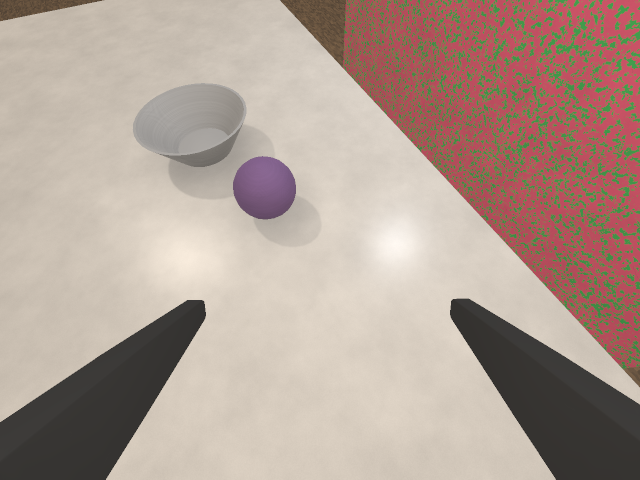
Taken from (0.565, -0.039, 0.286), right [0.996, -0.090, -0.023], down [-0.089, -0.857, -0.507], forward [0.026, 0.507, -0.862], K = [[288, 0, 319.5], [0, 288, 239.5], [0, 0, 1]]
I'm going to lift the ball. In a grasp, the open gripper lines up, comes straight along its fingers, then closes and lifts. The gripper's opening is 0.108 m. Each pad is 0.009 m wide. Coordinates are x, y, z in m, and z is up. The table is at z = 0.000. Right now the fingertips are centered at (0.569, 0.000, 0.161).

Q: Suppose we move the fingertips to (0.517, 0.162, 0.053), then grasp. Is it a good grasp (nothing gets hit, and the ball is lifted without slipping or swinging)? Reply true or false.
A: false
